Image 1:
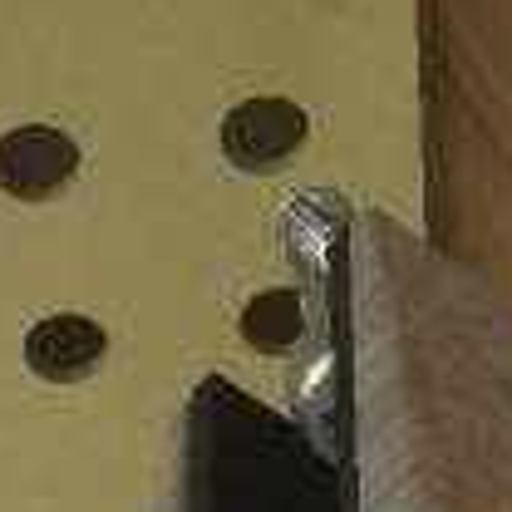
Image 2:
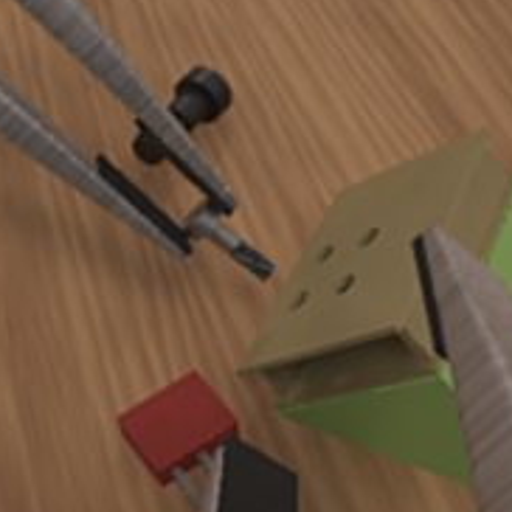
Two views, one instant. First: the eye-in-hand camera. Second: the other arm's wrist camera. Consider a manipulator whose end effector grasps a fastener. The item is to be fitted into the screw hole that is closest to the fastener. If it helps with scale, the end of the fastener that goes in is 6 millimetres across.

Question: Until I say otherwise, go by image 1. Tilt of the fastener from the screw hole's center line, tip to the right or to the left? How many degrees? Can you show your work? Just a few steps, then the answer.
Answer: Tip at (313, 220)
10 mm back along its center line: (338, 288)
If it were straight, that would be at (329, 298)
The difference has a component of 11.0 px to the right
At about 14.27 px/mm, that's 11.0 / 14.27 = 0.8 mm
Its back end leans asin(0.8 / 10) = 5° that way, so its tip points to the left
Answer: left, 5°
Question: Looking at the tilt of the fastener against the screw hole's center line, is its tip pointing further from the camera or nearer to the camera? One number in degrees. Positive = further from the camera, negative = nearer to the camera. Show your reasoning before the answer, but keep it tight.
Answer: Tip at (313, 220)
10 mm back along its center line: (338, 288)
If it were straight, that would be at (329, 298)
The difference has a component of 7.9 px nearer to the camera
At about 11.6 px/mm, that's 7.9 / 11.6 = 0.7 mm
Its back end leans asin(0.7 / 10) = 4° that way, so its tip points further from the camera
Answer: +4
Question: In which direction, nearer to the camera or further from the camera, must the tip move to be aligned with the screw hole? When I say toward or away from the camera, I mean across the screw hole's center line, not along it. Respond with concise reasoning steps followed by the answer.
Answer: Image 1: tip at (313, 220), screw hole at (265, 135)
Image 2: tip at (268, 273), screw hole at (297, 300)
Let g be the gap along the axis, d the offset away from image 1's camera, and s the offset to the right in image 1
s ≈ 2.4 mm
In image 1 it looks 6.7 mm out along the axis: 0.53 g + 0.85 d - 0.01 s = 6.7
In image 2 it looks 10.3 mm out along the axis: 0.93 g + 0.25 d + 0.27 s = 10.3
Solving: g = 9.9 mm, d = 1.7 mm
Answer: nearer
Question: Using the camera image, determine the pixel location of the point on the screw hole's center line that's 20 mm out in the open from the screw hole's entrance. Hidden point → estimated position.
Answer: (291, 286)
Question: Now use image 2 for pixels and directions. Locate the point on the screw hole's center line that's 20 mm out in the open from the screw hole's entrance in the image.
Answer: (246, 249)
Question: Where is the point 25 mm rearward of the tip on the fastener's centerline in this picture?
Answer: (196, 216)
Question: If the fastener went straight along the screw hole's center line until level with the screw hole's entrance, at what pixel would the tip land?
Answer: (293, 298)
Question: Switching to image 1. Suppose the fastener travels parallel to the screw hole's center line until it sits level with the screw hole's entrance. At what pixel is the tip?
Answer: (299, 148)
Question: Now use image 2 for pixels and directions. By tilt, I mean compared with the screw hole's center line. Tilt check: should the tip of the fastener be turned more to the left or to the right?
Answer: left
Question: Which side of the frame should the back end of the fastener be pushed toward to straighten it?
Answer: Right
